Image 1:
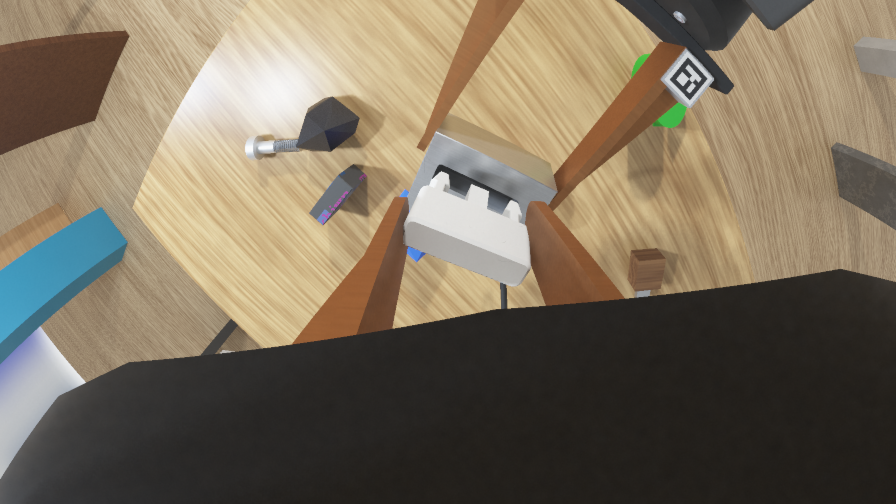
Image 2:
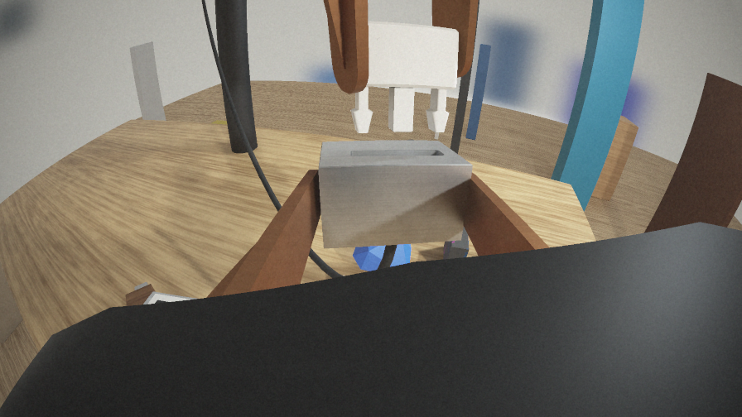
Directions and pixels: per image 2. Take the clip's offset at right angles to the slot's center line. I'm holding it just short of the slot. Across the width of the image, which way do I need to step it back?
To the left.

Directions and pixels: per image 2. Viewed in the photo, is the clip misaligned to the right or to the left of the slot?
Right

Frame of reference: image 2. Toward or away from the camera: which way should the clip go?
Away from the camera
